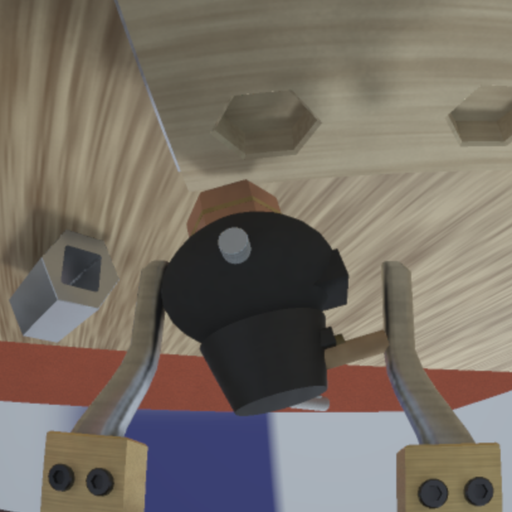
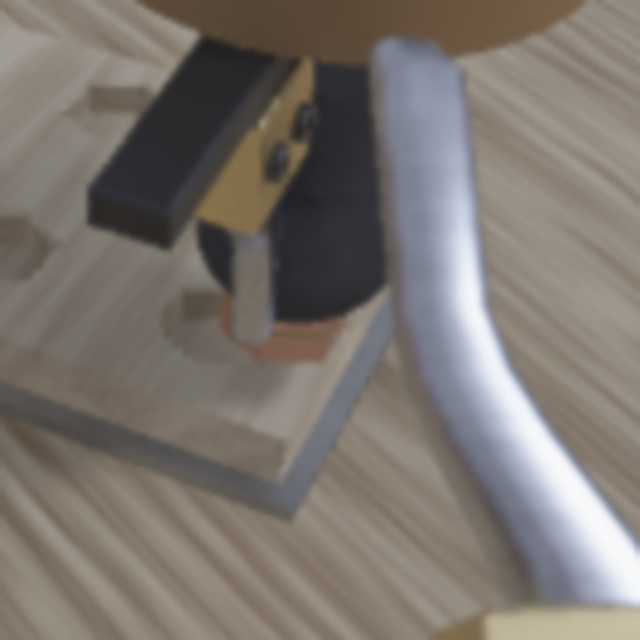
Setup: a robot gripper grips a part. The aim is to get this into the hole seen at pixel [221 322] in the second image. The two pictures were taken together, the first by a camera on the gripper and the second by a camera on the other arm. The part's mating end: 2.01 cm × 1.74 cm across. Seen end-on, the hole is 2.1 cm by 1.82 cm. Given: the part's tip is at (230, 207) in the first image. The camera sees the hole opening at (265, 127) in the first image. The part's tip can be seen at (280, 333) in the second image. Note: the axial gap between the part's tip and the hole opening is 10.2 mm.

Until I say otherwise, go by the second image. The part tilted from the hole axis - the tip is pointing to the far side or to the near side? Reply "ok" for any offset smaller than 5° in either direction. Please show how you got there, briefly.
Tip at (280, 333)
30 mm back along its center line: (316, 157)
If it were straight, that would be at (302, 174)
The difference has a component of 21.5 px to the far side
At about 4.02 px/mm, that's 21.5 / 4.02 = 5.3 mm
Its tail end leans asin(5.3 / 30) = 10° that way, so its tip points to the near side
Answer: near side
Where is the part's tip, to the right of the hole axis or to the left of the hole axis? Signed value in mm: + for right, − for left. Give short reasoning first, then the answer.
Tip at (280, 333), hole at (221, 322)
Gap along the axis ≈ 10.2 mm
Pushed straight in, it lands at (273, 382)
Its miss has a component of 58.7 px right
Scale that way ≈ 6.23 px/mm
Offset = 58.7 / 6.23 = 9.4 mm
Answer: 9.4
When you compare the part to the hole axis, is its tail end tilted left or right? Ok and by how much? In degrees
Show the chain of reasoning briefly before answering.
Tip at (280, 333)
30 mm back along its center line: (316, 157)
If it were straight, that would be at (302, 174)
The difference has a component of 12.8 px right
At about 6.97 px/mm, that's 12.8 / 6.97 = 1.8 mm
Its tail end leans asin(1.8 / 30) = 3° that way, so its tip points left
Answer: right, 3°
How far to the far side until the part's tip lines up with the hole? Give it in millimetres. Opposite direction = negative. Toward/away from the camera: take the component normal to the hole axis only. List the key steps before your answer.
The second image: tip at (280, 333), hole at (221, 322)
The first image: tip at (230, 207), hole at (265, 127)
Let g be the gap along the axis, d the offset away from the second image's camera, and s the offset to the right in the second image
s ≈ 9.4 mm
In the second image it looks -0.7 mm out along the axis: 0.76 g + 0.65 d - 0.02 s = -0.7
In the first image it looks -8.4 mm across the axis (right is positive): 0.93 d + 0.36 s = -8.4
Solving: g = 10.2 mm, d = -12.7 mm
Answer: 12.7
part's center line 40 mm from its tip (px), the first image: (277, 386)
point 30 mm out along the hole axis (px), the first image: (272, 257)
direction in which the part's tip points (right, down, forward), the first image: [-0.29, -0.90, 0.31]
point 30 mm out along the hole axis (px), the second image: (237, 173)
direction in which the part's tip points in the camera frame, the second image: [-0.08, 0.87, 0.48]
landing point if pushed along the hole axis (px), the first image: (230, 169)
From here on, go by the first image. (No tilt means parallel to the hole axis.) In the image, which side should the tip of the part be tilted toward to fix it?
Right
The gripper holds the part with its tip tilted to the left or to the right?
The tip is tilted to the left.
